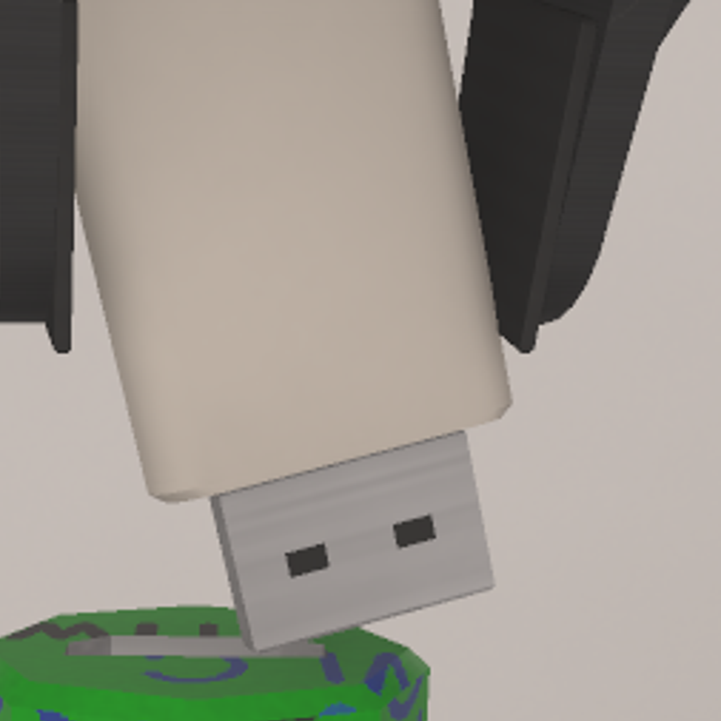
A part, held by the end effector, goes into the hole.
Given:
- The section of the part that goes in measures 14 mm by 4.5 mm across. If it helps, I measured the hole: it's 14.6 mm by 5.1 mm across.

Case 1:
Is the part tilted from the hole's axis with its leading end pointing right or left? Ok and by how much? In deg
14° right
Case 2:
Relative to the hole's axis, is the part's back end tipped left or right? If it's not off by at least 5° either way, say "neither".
Left
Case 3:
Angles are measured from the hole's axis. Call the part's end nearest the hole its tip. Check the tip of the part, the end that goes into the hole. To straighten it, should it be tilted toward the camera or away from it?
Away from it
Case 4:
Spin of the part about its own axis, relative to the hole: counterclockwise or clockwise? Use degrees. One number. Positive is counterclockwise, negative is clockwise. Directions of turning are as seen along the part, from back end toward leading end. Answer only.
12
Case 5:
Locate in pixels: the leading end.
[364, 618]
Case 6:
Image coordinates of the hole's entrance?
[195, 646]
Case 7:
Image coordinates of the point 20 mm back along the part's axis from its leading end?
[286, 254]
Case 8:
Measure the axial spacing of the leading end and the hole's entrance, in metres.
0.002
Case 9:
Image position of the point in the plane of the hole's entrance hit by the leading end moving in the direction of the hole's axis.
[363, 648]
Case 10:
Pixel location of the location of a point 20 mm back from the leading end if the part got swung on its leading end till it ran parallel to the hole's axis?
[381, 240]
